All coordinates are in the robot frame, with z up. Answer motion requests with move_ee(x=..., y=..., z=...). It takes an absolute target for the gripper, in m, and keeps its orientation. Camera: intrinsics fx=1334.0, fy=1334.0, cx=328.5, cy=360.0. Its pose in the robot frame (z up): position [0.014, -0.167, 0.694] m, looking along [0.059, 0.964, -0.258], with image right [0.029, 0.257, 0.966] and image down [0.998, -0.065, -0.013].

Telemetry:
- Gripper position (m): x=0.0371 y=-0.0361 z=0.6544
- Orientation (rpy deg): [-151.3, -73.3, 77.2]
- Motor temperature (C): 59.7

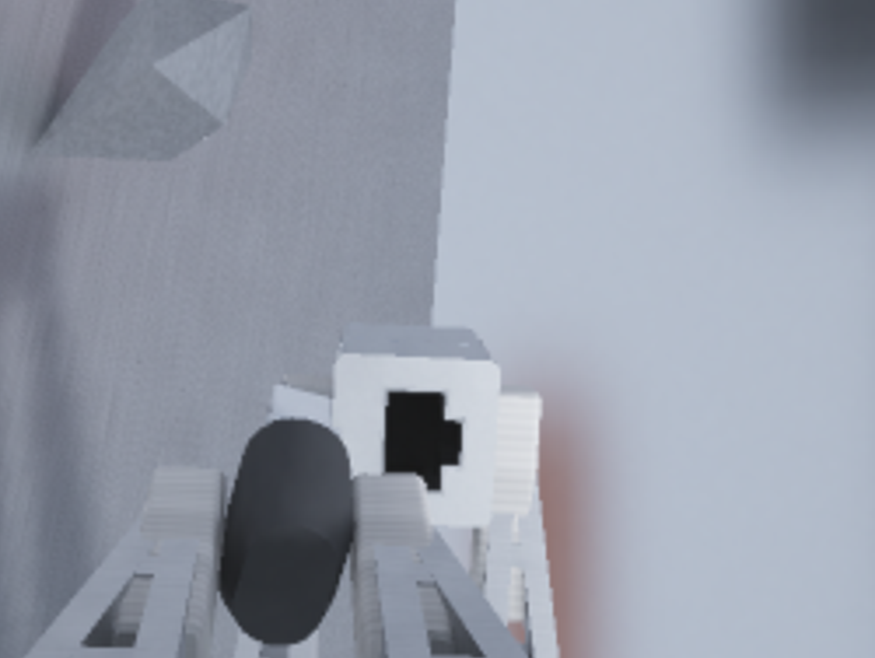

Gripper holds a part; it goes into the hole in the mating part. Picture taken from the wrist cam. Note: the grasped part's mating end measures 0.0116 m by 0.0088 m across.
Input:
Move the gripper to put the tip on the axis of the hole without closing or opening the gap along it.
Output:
move_ee(x=0.0389, y=-0.0328, z=0.6686)
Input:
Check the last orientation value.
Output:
[-151.3, -73.3, 77.2]
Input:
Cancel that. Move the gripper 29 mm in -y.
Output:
move_ee(x=0.0371, y=-0.0651, z=0.6544)
